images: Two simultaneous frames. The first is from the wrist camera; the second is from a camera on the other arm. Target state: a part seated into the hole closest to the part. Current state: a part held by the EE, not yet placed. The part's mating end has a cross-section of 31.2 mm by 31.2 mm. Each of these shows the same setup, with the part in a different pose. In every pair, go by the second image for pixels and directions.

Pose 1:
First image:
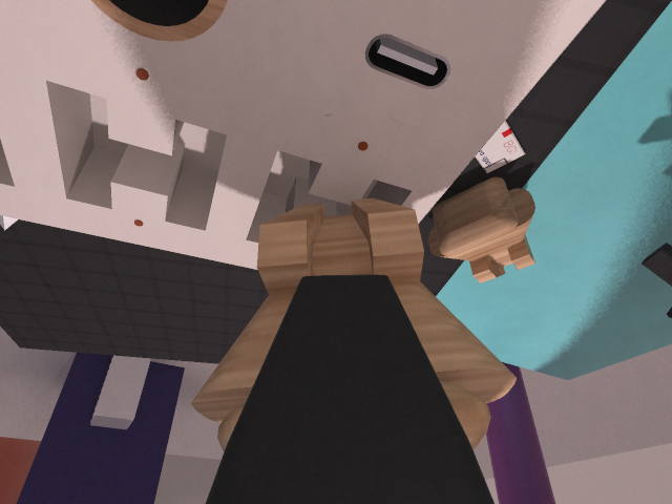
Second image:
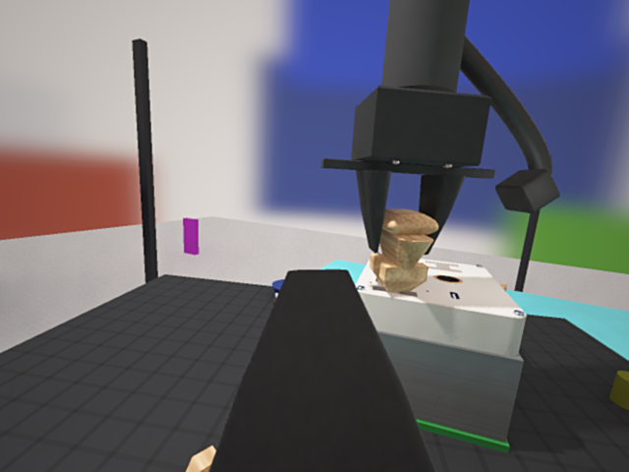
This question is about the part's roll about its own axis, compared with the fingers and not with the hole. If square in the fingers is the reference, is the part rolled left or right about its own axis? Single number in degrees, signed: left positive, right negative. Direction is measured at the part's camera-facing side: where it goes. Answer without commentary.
-4

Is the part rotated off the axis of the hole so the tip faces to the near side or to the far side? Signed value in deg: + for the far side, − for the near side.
3

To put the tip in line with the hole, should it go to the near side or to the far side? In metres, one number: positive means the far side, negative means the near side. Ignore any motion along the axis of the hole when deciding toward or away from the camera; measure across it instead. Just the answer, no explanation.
0.0044

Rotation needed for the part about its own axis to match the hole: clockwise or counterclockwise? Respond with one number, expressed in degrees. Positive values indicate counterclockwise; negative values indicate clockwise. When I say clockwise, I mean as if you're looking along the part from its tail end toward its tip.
-27

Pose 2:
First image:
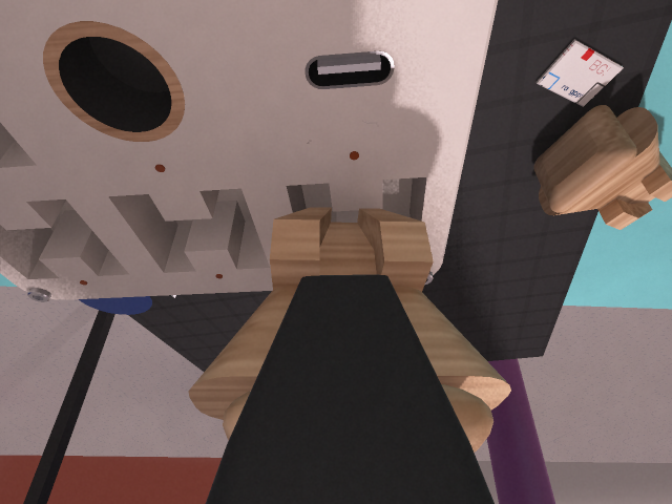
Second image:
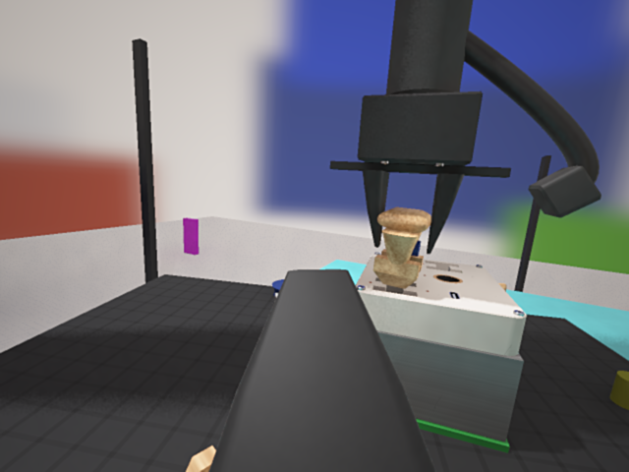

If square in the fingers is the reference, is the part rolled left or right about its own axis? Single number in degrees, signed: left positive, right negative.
5

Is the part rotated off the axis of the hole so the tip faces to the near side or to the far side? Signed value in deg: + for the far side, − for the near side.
1

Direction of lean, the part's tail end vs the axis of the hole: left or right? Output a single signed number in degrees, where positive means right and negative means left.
2

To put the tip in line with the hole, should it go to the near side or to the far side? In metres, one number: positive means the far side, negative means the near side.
-0.0039

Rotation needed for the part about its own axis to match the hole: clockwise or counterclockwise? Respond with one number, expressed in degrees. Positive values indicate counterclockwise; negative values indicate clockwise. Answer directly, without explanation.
8

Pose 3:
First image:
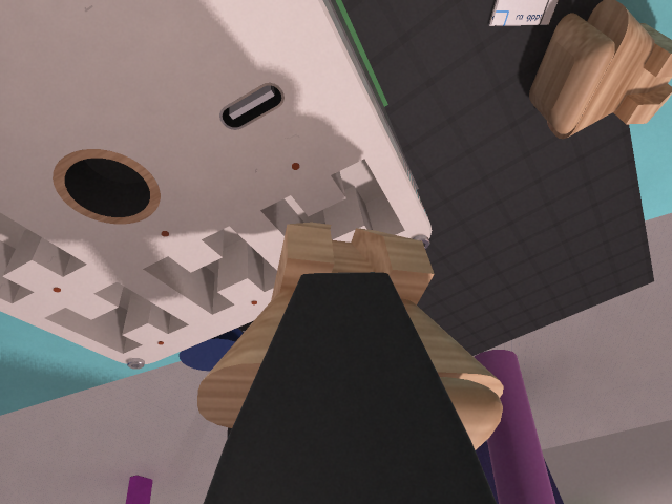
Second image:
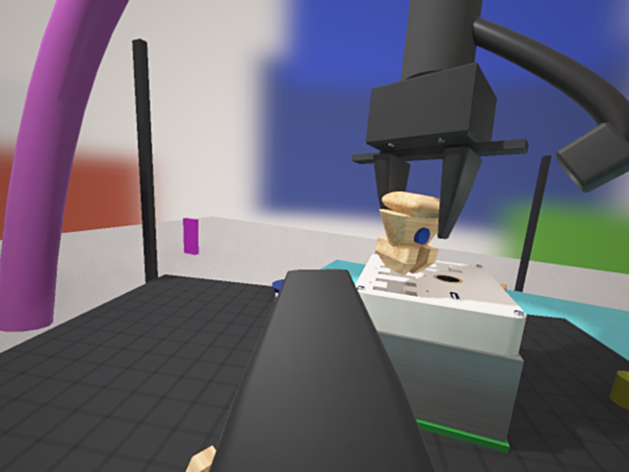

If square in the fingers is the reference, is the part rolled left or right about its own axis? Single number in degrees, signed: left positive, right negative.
16

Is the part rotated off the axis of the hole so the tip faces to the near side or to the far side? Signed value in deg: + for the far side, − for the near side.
0

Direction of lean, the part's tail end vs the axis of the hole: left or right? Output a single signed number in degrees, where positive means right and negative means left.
6

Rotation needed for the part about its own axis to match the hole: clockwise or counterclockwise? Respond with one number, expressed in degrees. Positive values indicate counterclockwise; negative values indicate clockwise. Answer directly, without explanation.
41

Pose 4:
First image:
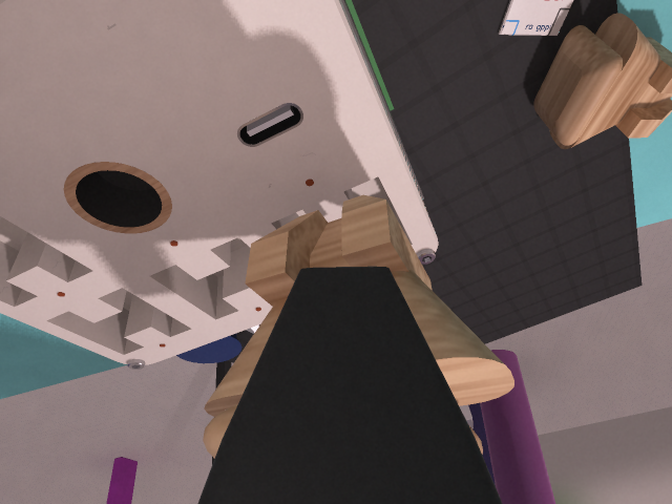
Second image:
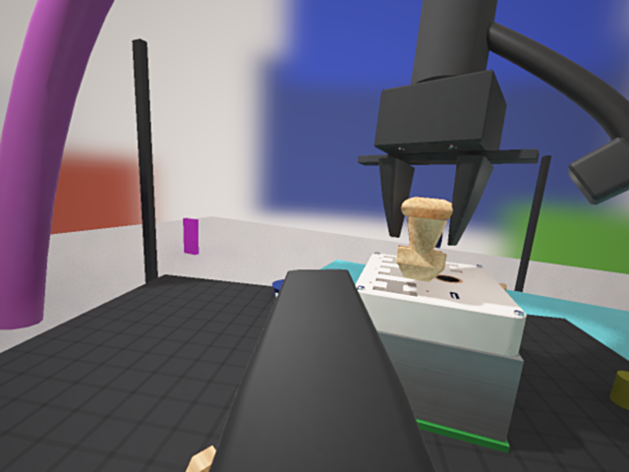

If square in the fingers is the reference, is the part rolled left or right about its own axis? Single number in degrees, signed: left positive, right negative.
-24

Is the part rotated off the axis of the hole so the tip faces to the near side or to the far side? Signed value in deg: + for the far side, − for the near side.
-8

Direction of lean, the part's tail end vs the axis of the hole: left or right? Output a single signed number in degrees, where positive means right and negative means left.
1

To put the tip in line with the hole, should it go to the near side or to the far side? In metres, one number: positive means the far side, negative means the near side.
0.0038

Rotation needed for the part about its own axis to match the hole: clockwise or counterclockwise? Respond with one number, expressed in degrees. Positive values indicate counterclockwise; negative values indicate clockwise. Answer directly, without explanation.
-1

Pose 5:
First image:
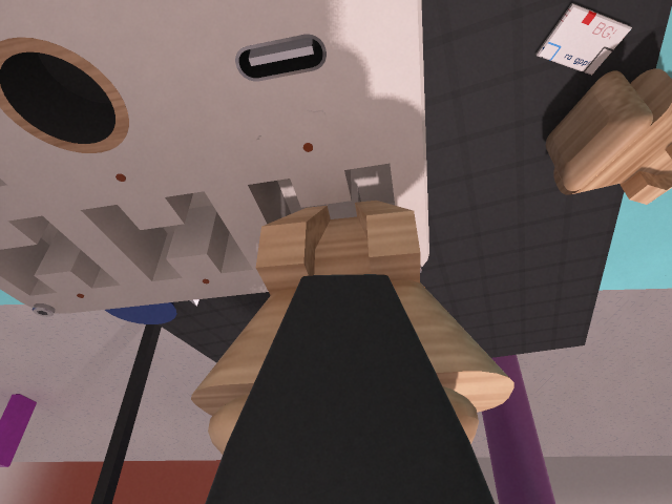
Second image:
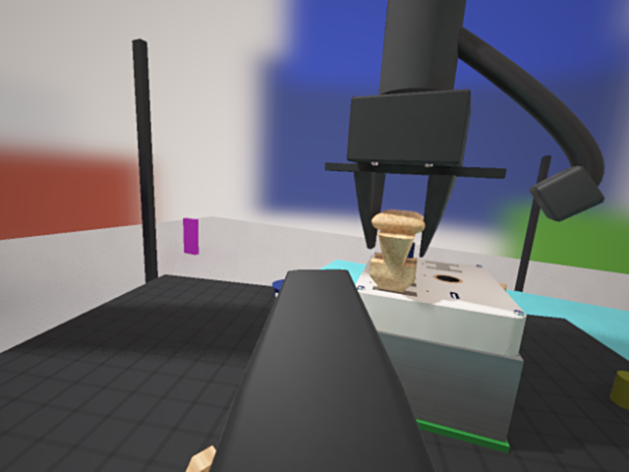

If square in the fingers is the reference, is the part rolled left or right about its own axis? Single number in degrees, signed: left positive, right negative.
-7

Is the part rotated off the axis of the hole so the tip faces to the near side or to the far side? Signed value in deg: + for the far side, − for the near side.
0

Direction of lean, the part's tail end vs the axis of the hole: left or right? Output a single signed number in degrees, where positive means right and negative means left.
0

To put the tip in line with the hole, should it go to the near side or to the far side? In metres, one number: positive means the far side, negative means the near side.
0.0030

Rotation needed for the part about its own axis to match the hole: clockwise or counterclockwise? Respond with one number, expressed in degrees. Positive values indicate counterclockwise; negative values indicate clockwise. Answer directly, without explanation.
2
